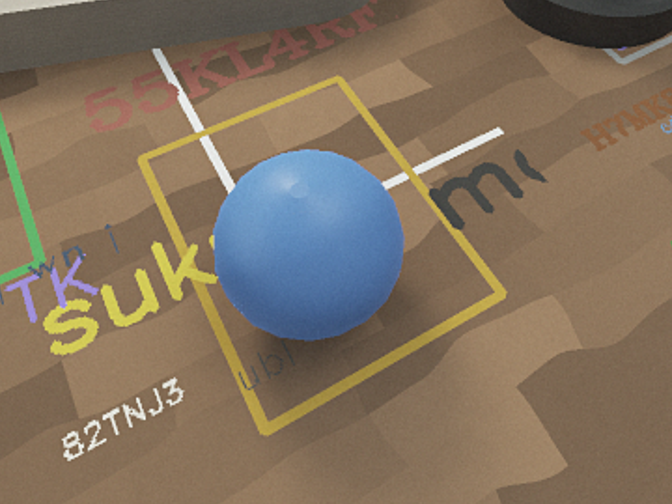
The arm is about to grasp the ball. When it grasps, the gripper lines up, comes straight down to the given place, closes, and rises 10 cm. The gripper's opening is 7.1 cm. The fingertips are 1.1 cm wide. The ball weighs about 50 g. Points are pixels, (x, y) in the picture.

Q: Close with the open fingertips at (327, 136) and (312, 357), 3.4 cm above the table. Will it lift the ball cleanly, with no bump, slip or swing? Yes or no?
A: Yes
